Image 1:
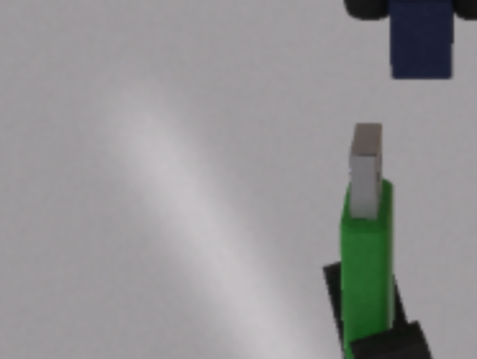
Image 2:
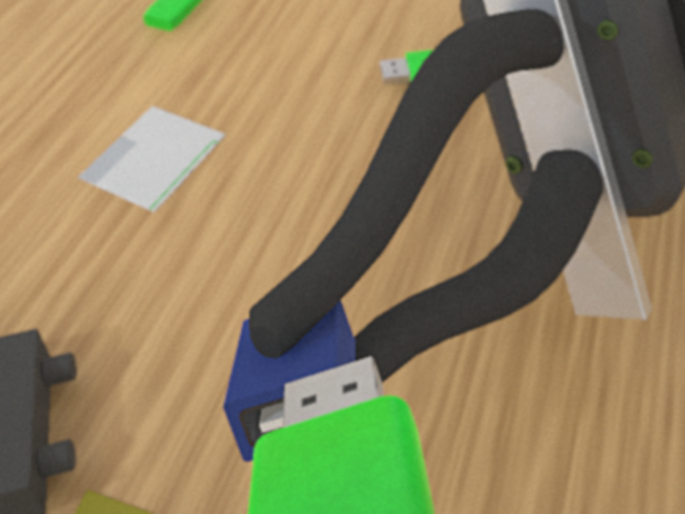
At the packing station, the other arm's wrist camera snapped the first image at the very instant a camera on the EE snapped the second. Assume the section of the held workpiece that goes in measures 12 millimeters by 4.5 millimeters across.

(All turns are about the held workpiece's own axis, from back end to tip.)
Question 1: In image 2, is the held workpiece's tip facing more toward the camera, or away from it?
Away
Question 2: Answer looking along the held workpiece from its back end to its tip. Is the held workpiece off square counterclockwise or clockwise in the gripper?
Counterclockwise
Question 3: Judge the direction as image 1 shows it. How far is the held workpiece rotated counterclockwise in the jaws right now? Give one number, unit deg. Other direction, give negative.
-18
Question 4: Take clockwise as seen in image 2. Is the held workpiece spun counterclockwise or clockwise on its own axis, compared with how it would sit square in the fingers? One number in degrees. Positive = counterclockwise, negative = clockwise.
18
